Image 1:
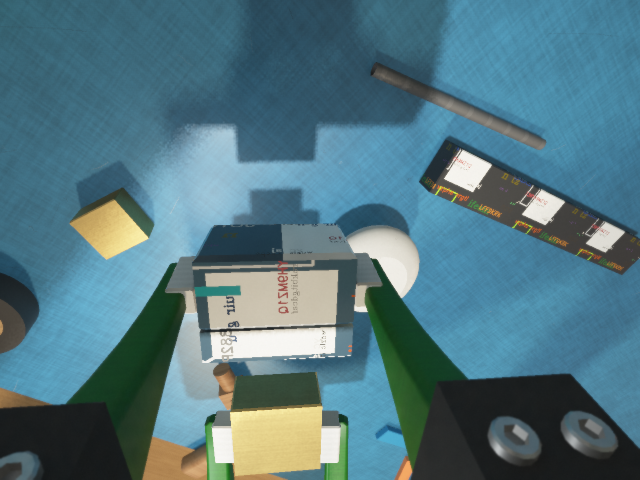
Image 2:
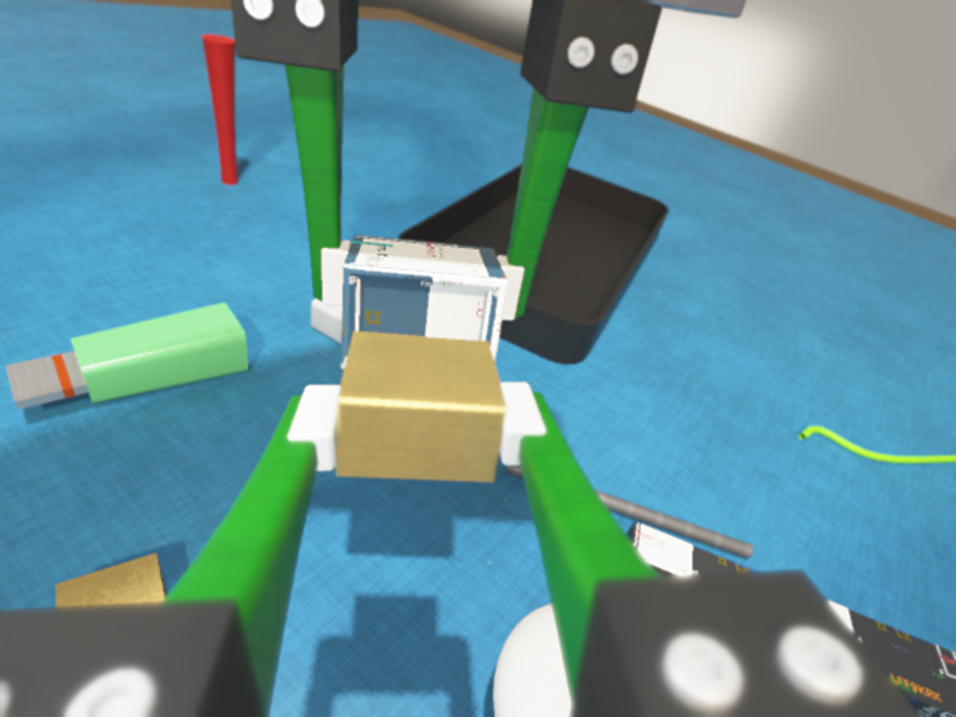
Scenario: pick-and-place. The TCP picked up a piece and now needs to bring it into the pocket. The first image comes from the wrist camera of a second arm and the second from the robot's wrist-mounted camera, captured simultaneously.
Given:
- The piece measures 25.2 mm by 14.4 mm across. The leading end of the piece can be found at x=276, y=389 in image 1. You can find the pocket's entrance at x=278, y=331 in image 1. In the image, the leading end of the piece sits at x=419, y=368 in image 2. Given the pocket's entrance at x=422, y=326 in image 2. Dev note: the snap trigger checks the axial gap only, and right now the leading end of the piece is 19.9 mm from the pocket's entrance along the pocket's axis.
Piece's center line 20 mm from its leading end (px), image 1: x=277, y=440
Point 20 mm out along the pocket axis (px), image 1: x=279, y=390
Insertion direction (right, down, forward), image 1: [0.02, -0.94, -0.35]
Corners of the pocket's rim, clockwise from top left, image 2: x=359, y=282, x=490, y=294, x=479, y=365, x=356, y=356
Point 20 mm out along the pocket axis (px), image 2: x=423, y=367
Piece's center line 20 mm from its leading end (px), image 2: x=420, y=426
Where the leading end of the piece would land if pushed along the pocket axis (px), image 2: x=418, y=327
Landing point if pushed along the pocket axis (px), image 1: x=275, y=330

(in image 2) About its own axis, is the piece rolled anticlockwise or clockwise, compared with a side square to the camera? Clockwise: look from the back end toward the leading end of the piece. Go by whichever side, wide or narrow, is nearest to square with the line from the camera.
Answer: Clockwise

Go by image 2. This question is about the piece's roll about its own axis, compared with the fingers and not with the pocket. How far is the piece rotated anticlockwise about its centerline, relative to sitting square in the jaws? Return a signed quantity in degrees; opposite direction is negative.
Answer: -5

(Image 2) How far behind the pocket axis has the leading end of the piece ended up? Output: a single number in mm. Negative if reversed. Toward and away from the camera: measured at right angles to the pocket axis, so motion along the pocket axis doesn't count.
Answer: 0.4

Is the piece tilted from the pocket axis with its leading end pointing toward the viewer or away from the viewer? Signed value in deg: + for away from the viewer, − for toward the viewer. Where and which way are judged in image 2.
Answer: 0

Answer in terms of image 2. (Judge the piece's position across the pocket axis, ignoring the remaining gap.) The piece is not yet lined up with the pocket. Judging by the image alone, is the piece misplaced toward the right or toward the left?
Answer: Toward the left

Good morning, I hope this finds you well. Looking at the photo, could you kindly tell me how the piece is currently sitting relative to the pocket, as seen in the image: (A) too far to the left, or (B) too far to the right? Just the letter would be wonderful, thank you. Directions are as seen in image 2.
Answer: A
